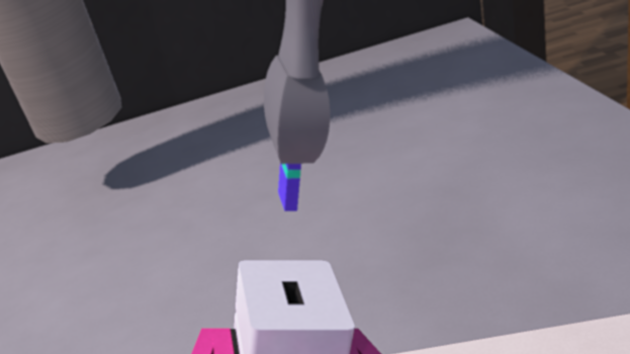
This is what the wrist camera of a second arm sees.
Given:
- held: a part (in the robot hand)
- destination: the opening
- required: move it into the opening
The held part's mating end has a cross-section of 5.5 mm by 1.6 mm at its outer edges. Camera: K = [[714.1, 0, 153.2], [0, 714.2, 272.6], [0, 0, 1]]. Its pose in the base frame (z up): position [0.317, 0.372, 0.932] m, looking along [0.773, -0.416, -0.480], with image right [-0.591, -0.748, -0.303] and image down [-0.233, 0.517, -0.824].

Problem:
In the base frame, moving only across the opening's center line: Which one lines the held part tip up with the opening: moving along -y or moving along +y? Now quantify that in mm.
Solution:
-y, 4.7 mm
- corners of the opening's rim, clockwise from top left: [281, 280], [297, 280], [304, 304], [287, 304]

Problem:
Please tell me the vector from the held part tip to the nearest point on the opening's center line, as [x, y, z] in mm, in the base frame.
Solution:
[1.3, -4.7, -0.8]

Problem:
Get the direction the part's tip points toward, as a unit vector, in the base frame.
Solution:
[0.20, 0.19, -0.96]
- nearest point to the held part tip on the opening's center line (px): [305, 188]
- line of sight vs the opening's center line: 57.0°

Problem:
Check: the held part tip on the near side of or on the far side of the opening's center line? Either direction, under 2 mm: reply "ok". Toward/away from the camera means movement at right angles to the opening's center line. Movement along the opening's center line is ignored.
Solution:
near side

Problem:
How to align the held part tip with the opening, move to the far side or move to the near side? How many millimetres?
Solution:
far side, 4.5 mm

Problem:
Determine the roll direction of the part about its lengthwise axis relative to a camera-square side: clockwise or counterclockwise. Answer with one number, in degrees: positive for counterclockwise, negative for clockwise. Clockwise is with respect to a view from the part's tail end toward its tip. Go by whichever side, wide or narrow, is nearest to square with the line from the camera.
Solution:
+11.0
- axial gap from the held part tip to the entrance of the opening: 16.6 mm
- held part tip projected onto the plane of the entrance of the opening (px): [275, 308]
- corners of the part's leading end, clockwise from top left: [278, 192], [290, 192], [297, 211], [284, 212]
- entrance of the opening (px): [292, 292]

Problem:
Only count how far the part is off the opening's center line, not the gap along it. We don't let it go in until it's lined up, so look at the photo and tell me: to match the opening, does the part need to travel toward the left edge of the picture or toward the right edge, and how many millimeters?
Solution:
Toward the right edge, 2.1 mm

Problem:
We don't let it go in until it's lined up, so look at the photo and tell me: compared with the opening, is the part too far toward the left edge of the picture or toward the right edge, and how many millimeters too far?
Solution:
Toward the left edge, 2.1 mm
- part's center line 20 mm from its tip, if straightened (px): [304, 43]
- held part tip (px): [287, 202]
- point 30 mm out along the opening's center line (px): [317, 89]

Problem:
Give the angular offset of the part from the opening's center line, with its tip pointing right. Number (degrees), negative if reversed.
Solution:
+1.6

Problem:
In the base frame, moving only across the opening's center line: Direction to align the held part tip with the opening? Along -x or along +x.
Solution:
+x

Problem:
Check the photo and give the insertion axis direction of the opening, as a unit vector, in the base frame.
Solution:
[0.21, 0.22, -0.95]
